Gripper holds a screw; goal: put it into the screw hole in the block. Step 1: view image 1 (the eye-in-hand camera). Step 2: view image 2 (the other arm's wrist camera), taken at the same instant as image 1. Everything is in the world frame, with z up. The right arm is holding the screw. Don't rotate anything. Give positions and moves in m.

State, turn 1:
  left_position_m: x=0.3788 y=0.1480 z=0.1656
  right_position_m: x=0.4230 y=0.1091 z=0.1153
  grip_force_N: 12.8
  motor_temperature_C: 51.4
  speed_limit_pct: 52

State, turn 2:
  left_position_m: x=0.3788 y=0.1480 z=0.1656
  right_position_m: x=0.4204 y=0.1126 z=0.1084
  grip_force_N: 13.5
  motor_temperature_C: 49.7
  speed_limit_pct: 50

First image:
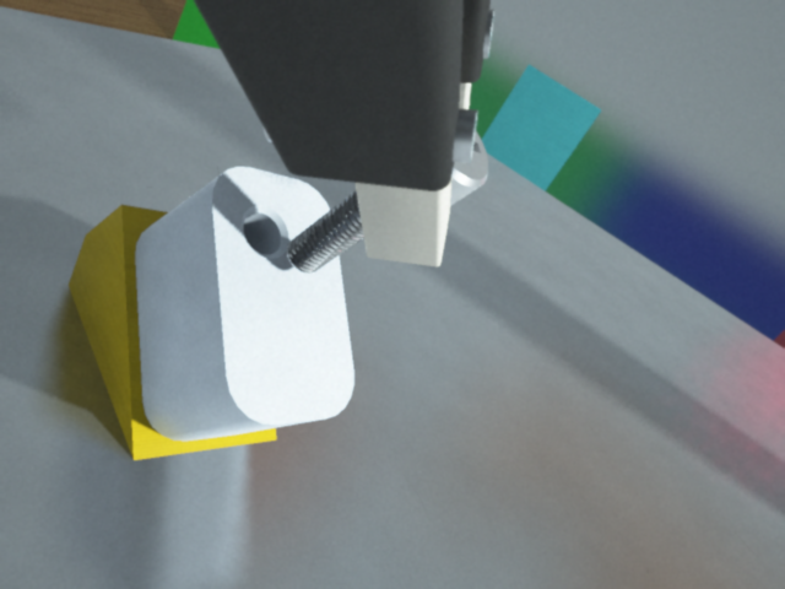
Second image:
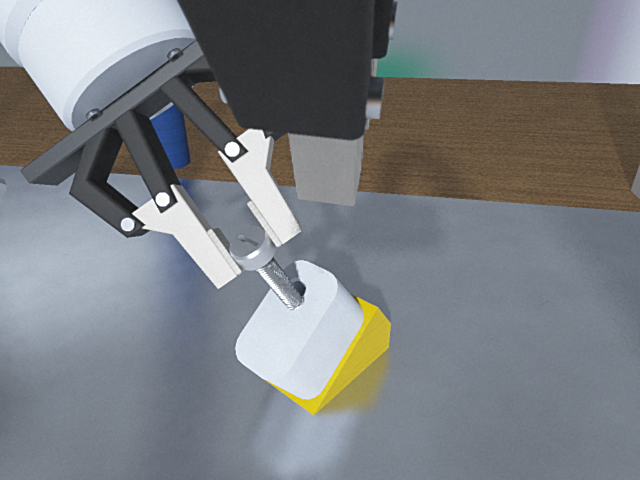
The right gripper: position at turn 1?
x=0.4230 y=0.1091 z=0.1153
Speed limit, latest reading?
50%
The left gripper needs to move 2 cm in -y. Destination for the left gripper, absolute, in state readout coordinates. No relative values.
x=0.3788 y=0.1280 z=0.1656
